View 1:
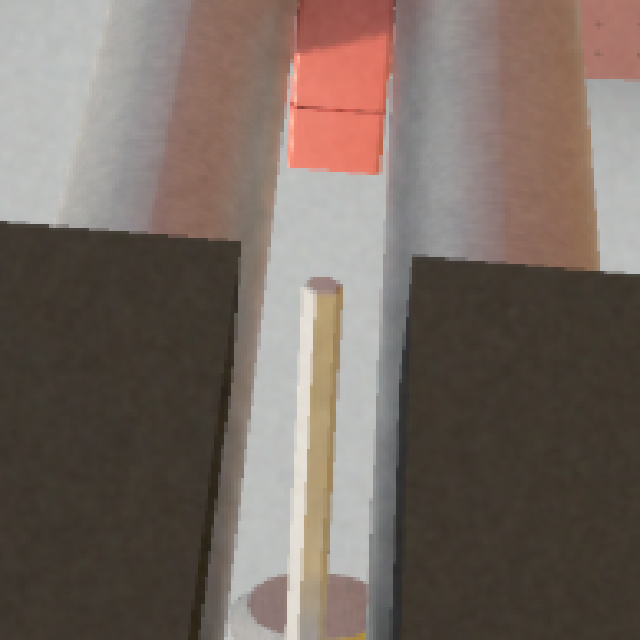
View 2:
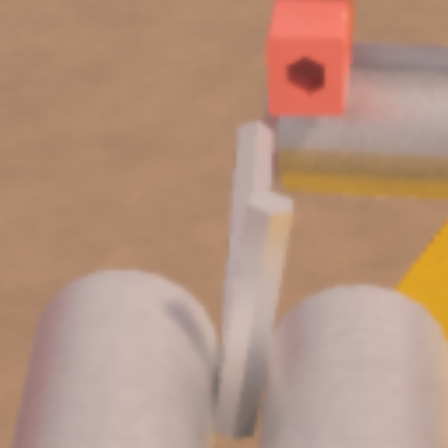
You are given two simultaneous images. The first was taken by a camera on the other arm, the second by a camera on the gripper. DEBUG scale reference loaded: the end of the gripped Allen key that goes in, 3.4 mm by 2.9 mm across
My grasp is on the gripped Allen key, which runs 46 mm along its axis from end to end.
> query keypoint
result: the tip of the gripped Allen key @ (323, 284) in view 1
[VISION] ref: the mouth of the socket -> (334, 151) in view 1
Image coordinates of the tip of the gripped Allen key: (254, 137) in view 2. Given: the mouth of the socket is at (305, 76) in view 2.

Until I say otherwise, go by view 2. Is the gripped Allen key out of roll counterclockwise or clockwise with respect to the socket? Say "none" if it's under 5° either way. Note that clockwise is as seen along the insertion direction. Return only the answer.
clockwise
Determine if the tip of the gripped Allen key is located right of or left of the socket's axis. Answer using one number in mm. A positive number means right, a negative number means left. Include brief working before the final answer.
Tip at (254, 137), socket at (305, 76)
Gap along the axis ≈ 13.8 mm
Pushed straight in, it lands at (266, 76)
Its miss has a component of 39.2 px left
Scale that way ≈ 11.32 px/mm
Offset = 39.2 / 11.32 = 3.5 mm
Final answer: -3.5
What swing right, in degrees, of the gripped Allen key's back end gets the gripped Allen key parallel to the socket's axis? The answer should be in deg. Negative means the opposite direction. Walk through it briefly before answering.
Tip at (254, 137)
30 mm back along its center line: (243, 305)
If it were straight, that would be at (225, 296)
The difference has a component of 19.7 px right
At about 13.51 px/mm, that's 19.7 / 13.51 = 1.5 mm
Its back end leans asin(1.5 / 30) = 3° that way, so its tip points left
Final answer: -3
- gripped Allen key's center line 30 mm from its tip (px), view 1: (307, 599)
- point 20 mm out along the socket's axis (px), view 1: (316, 372)
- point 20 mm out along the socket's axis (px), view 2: (292, 167)
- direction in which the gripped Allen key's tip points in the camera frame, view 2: [0.05, -0.49, 0.87]
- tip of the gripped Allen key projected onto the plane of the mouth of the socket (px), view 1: (335, 132)
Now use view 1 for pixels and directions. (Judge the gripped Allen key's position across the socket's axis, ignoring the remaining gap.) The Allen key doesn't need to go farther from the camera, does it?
No, it doesn't.
